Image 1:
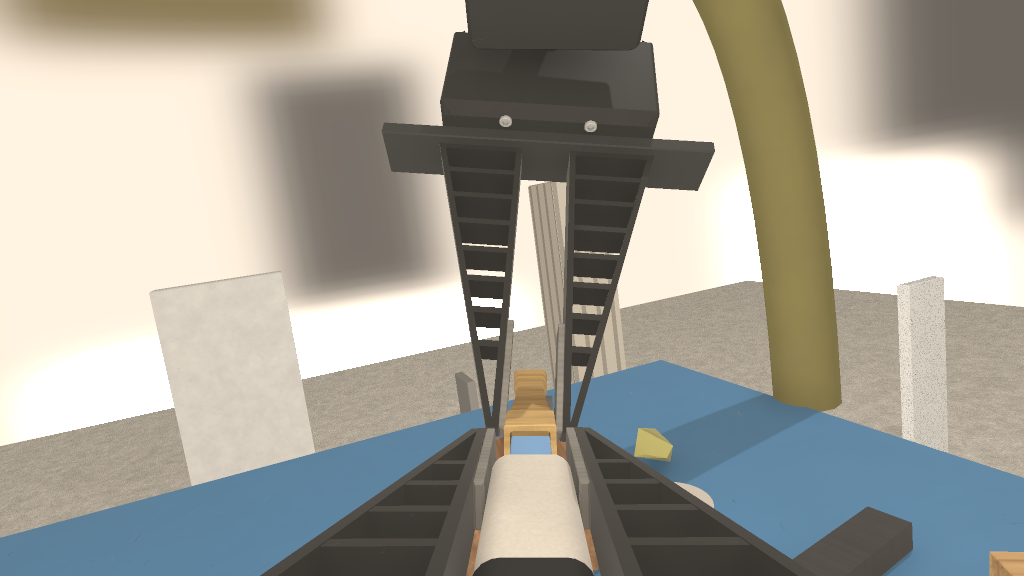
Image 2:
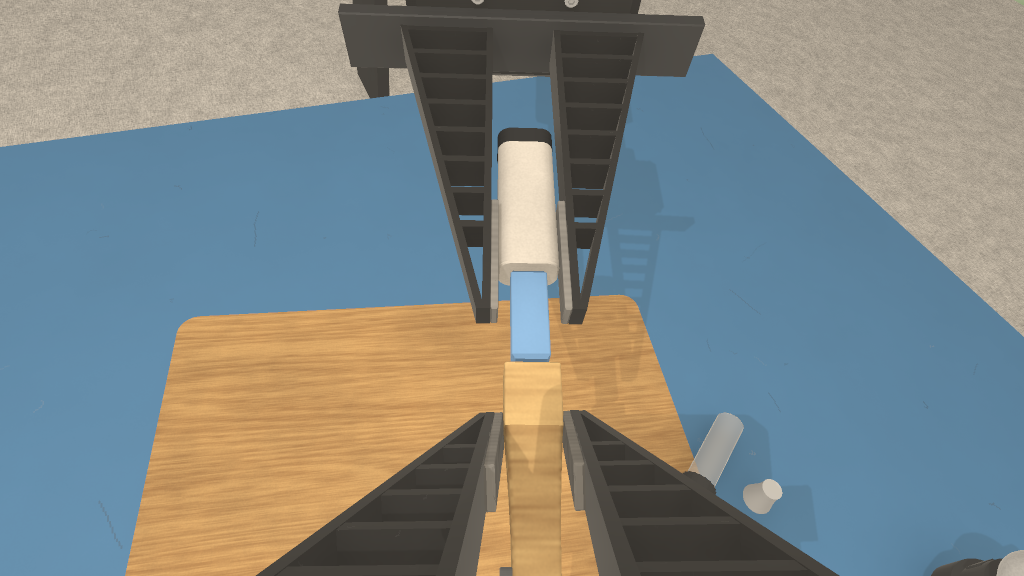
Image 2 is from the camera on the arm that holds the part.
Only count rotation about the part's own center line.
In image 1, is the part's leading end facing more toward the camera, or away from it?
toward
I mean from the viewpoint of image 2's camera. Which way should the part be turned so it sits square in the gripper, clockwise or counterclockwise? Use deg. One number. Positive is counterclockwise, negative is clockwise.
5
